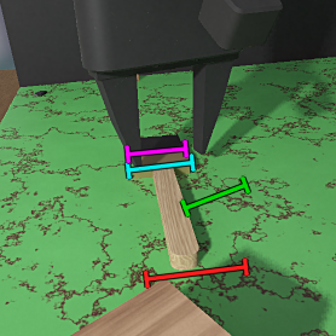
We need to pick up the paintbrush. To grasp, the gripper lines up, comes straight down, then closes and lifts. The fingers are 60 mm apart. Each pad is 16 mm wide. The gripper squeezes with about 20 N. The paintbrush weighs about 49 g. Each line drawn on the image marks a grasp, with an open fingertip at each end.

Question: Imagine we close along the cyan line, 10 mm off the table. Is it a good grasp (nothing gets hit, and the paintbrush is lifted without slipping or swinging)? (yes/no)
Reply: yes
